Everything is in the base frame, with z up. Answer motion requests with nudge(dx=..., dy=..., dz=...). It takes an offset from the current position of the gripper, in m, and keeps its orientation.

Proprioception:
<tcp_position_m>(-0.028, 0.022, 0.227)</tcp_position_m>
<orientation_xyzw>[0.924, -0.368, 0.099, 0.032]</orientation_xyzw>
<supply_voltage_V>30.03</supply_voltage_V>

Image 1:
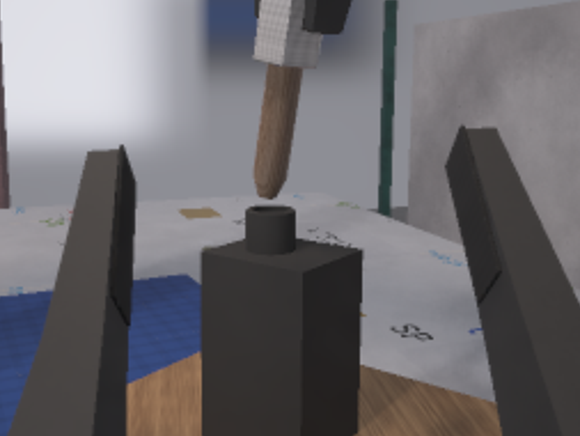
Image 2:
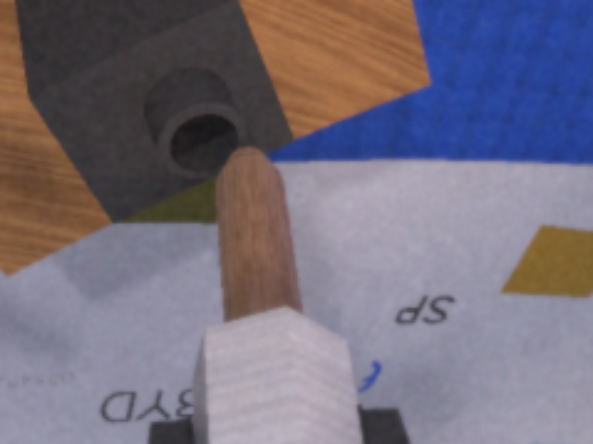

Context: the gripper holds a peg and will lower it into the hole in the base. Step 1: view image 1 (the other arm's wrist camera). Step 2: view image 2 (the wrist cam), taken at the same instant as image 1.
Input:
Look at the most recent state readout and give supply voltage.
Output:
30.03 V
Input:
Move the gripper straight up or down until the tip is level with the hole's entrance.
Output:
nudge(dx=0.000, dy=0.000, dz=-0.003)
